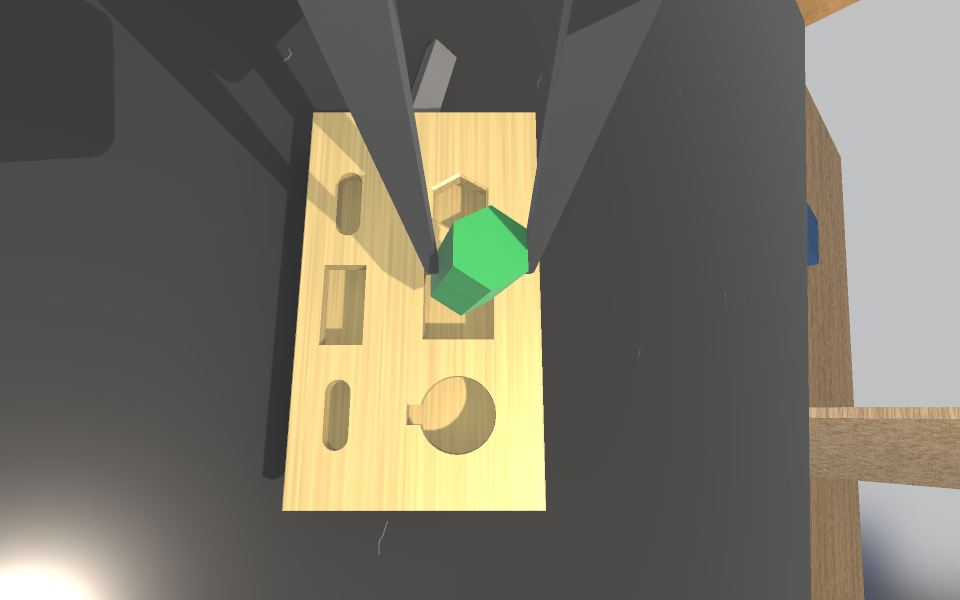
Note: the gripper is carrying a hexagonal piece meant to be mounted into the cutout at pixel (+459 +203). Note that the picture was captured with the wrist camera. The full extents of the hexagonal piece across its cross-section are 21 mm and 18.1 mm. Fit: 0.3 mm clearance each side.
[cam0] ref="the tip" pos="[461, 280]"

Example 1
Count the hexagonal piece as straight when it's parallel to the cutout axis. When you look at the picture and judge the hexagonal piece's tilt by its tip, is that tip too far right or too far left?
The tip is too far left.

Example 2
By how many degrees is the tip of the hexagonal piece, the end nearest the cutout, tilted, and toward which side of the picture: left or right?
14.4° to the left

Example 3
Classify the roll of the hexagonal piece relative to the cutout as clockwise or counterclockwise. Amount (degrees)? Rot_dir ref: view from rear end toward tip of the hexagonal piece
0.0°

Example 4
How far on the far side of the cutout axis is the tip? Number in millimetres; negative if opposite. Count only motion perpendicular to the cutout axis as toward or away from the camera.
-33.9

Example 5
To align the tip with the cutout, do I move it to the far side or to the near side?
Far side
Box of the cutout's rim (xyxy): [432, 176, 485, 230]
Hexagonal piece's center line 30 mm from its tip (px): [488, 250]
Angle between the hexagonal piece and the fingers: 17.5°
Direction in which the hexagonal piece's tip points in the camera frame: [-0.25, 0.21, 0.95]
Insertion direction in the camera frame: [0.00, 0.21, 0.98]
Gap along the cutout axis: 22.0 mm
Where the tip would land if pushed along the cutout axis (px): [463, 297]
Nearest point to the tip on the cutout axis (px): [456, 174]
